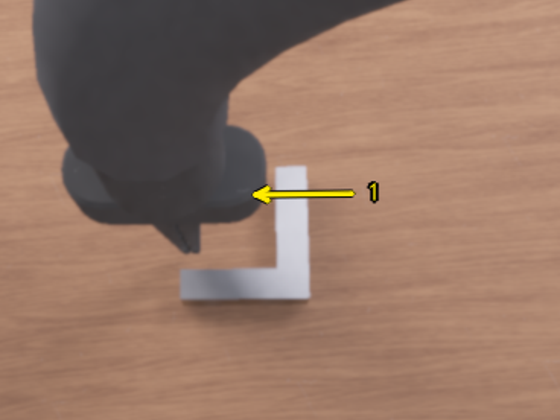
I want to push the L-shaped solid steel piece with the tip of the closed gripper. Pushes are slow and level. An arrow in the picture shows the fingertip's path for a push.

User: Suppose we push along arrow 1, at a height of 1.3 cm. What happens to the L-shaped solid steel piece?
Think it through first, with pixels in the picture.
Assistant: The push goes from (351, 193) to (255, 194).
In the picture, it goes mostly left.
The center of mass is at (266, 256).
The push's line passes above the center of mass.
Pushing left, above the center of mass, turns it counterclockwise.
Answer: It slides, and turns counterclockwise by about 30° (seen from above).
